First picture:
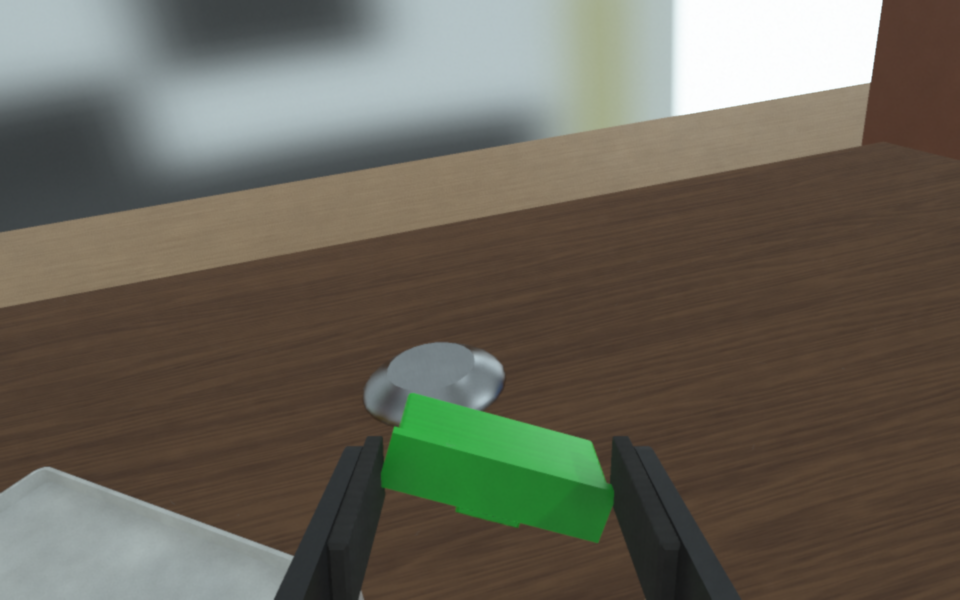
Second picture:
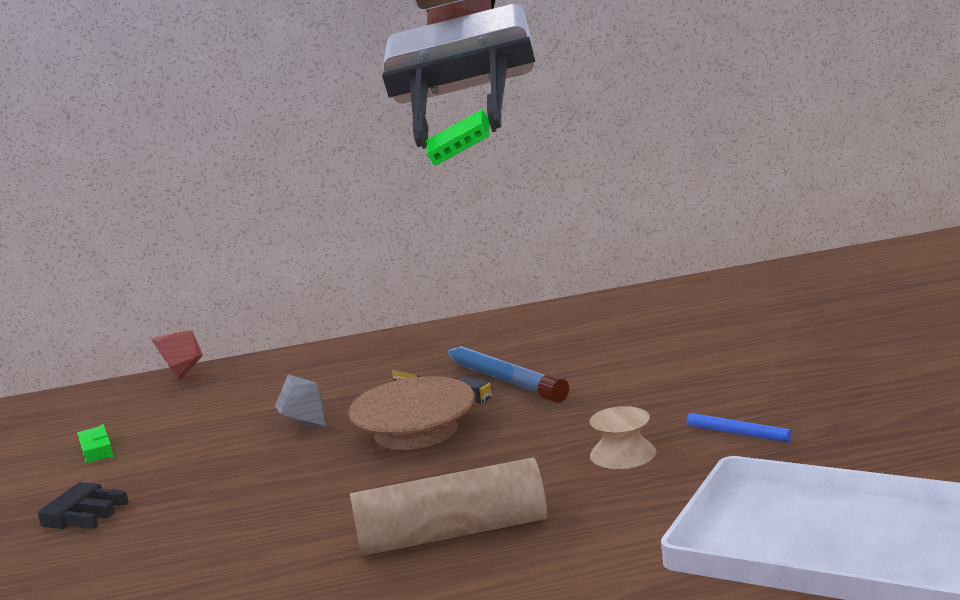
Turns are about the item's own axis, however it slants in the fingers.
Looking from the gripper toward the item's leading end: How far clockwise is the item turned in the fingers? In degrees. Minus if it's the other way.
16
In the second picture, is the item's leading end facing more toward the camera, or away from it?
toward
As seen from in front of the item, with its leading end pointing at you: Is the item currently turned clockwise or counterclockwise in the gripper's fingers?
counterclockwise
